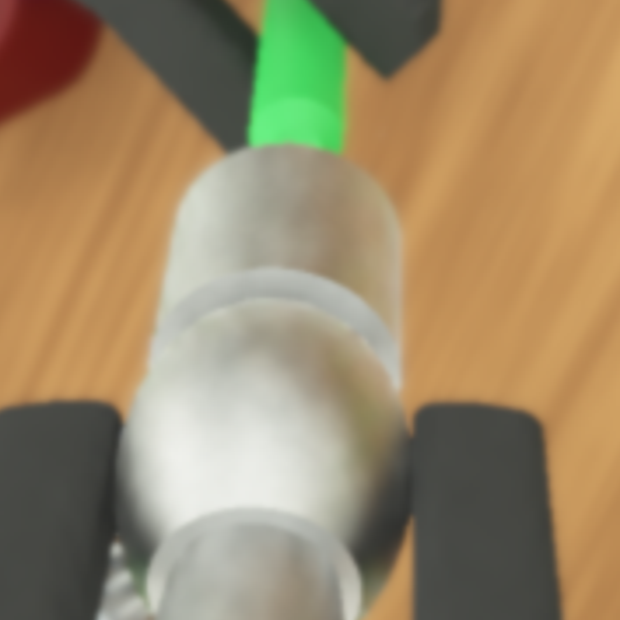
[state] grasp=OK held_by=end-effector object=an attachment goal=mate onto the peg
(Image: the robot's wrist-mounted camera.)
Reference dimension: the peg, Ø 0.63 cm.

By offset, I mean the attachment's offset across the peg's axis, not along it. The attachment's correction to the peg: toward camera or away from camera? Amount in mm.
Away from camera, 1.6 mm.

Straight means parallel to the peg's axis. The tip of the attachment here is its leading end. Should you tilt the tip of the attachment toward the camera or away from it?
toward

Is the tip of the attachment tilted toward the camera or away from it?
away

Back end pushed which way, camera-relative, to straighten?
Away from the camera.
